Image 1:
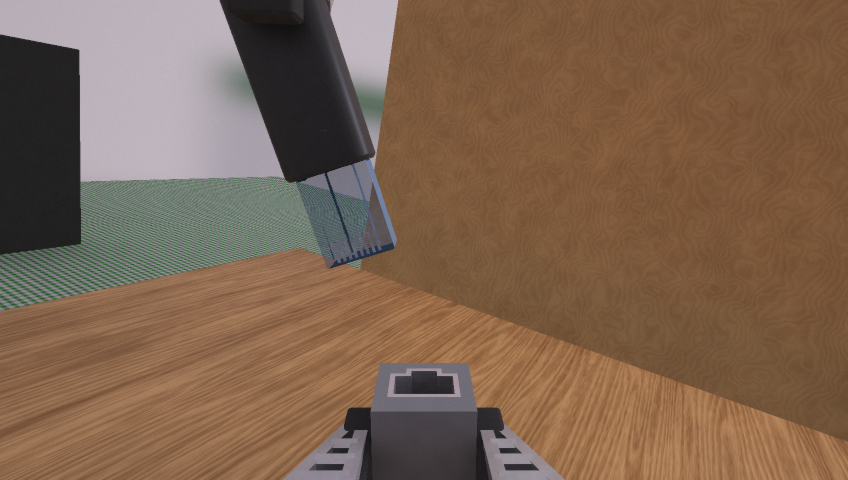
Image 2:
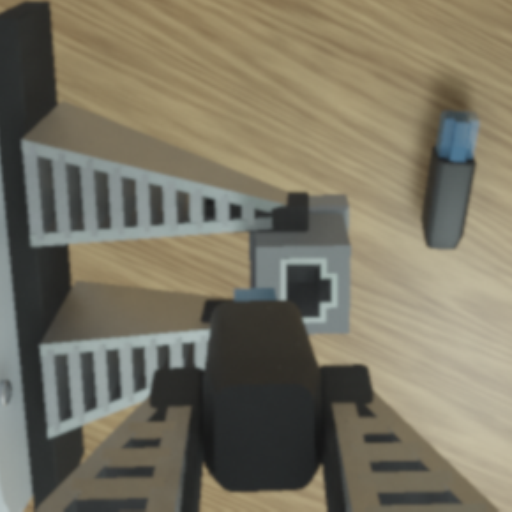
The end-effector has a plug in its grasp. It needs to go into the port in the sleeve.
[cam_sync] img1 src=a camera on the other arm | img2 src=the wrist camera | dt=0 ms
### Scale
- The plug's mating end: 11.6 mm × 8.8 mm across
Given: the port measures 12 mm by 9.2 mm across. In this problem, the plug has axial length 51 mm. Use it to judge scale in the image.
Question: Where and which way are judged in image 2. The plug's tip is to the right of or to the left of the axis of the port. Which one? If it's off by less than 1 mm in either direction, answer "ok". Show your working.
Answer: Tip at (254, 323), port at (303, 291)
Gap along the axis ≈ 29.6 mm
Pushed straight in, it lands at (254, 245)
Its miss has a component of 45.7 px left
Scale that way ≈ 5.01 px/mm
Offset = 45.7 / 5.01 = 9.1 mm
Answer: Left
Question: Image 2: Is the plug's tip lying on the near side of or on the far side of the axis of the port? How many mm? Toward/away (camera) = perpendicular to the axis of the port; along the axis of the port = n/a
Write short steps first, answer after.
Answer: Image 2: tip at (254, 323), port at (303, 291)
Image 1: tip at (363, 254), port at (424, 384)
Let g be the gap along the axis, d the offset away from image 2's camera, and s the offset to the right in image 2
s ≈ -9.1 mm
In image 2 it looks 4.3 mm out along the axis: 0.48 g + 0.88 d + 0.05 s = 4.3
In image 1 it looks 21.0 mm out along the axis: 0.87 g + 0.02 d + 0.49 s = 21.0
Solving: g = 29.5 mm, d = -10.7 mm
Answer: 10.7 mm to the near side
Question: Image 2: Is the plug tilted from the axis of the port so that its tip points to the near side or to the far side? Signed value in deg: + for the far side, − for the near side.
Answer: 17
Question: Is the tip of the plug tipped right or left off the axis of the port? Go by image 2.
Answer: Left
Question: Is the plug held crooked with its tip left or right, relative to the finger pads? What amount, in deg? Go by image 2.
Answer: 1 degree left
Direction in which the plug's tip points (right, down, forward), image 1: [0.30, 0.94, 0.18]
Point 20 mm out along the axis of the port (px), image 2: (309, 345)
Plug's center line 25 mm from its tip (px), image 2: (258, 366)
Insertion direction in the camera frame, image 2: [-0.02, -0.25, 0.97]
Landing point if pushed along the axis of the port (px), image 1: (368, 411)
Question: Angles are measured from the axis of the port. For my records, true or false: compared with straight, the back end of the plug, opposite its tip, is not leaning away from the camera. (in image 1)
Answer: False
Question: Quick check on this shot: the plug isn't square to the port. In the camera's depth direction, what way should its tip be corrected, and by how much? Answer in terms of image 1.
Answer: Away from the camera, 3°
